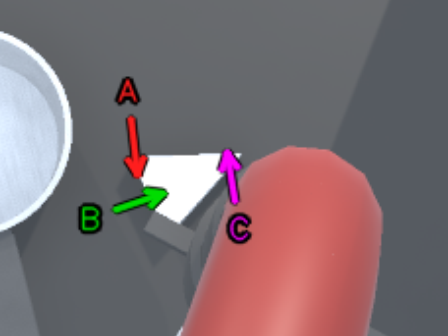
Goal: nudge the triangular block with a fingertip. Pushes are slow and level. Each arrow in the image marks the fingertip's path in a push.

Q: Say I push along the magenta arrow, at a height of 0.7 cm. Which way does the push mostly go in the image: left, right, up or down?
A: up

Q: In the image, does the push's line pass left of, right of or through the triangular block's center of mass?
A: Right of it

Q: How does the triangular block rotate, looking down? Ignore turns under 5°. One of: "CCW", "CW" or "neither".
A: CCW
